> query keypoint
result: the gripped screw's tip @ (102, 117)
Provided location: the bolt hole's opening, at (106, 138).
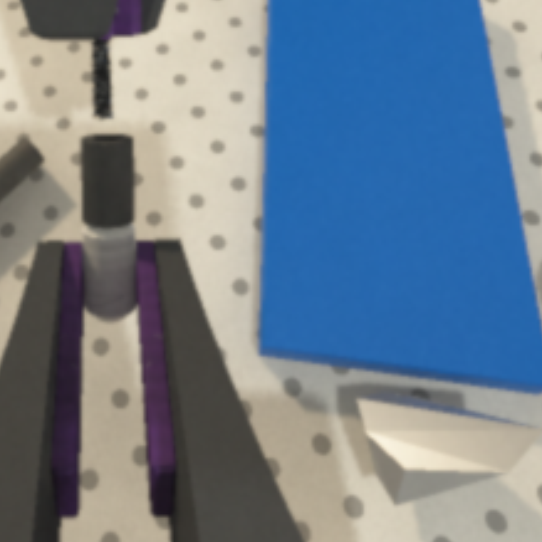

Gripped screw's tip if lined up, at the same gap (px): (106, 125)
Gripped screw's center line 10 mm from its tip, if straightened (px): (101, 44)
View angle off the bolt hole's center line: 78°
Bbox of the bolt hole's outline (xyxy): [92, 135, 121, 141]
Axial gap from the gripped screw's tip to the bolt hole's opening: 1.7 mm
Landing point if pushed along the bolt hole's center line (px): (103, 130)
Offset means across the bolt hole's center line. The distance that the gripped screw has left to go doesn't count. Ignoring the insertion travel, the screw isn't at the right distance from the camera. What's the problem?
It's too far from the camera.
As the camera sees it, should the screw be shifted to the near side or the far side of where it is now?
the near side
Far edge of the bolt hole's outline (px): (106, 135)
